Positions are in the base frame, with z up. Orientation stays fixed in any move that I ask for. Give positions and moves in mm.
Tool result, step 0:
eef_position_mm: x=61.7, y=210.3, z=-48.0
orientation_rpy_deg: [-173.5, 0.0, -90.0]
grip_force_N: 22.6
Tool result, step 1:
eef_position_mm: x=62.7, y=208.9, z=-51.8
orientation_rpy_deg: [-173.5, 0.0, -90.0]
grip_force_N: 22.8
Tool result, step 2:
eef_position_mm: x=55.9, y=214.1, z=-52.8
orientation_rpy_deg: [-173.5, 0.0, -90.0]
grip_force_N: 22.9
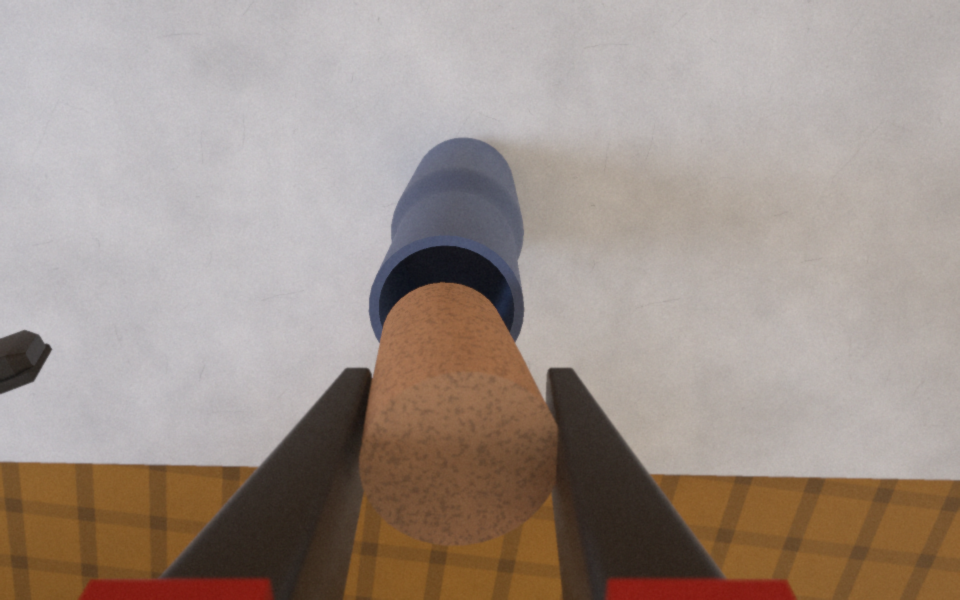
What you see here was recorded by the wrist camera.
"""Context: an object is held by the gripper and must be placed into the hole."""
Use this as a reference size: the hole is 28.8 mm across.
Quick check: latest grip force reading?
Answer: 22.9 N
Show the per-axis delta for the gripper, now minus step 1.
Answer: x=-6.8, y=5.2, z=-1.0
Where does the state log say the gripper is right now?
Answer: x=55.9, y=214.1, z=-52.8
